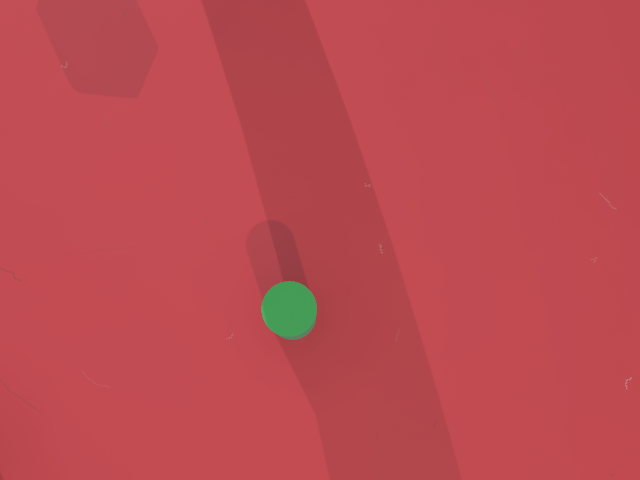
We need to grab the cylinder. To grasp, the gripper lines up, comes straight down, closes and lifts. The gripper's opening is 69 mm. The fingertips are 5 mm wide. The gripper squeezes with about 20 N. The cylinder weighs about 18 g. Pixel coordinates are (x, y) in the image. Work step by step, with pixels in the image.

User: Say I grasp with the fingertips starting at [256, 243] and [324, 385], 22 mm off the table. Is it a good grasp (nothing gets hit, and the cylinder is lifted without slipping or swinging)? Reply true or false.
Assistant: Way in: clear.
The fingers overlap it by 30 mm from their tips.
Width at the pads: 21 mm
Once gripped, the pads press on it head-on.
Weight: about 18 g
Center of mass: [291, 312], 1 mm horizontally from the middle of where it's gripped
The pads can hold that.
Answer: true
